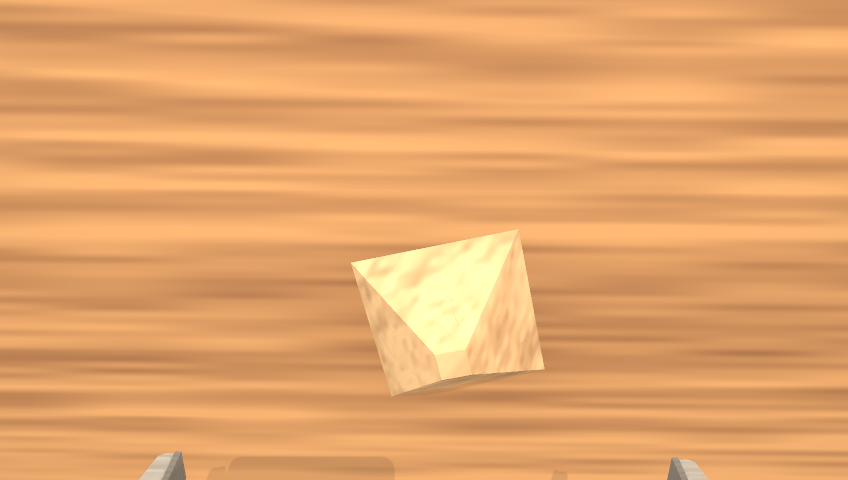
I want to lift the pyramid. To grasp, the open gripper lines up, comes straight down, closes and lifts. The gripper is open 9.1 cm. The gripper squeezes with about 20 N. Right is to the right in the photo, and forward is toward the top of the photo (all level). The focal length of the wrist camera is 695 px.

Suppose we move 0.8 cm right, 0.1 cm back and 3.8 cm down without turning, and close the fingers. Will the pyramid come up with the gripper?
No.
